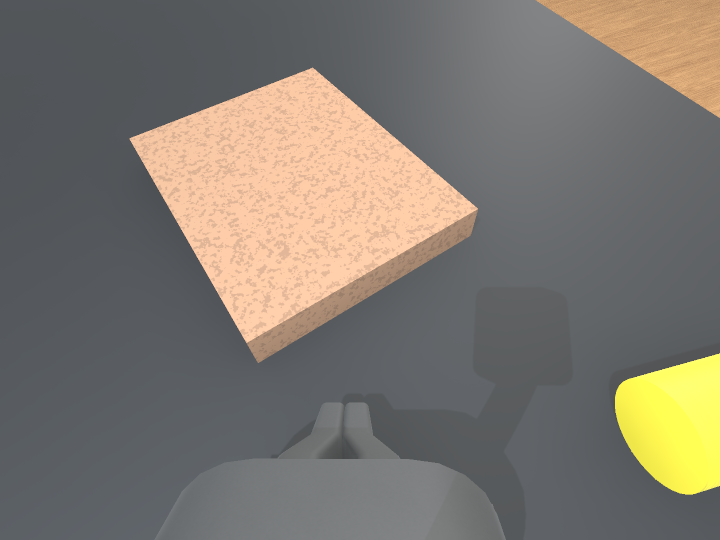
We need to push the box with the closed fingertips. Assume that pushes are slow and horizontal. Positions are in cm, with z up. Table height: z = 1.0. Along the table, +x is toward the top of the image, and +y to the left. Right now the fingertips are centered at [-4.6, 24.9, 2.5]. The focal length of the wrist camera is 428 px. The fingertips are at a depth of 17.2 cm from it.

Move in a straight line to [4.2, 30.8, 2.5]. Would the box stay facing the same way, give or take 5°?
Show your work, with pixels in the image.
The push goes from [345, 428] to [236, 255].
In the image, it goes mostly up.
The center of mass is at [291, 184]. Projected to the push's height, it's at [290, 179].
The push's line passes left of the center of mass.
Pushing up, left of the center of mass, turns it clockwise.
Answer: No.

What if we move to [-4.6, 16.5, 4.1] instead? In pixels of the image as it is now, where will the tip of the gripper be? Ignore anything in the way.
[569, 414]

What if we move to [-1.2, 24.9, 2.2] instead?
[347, 351]
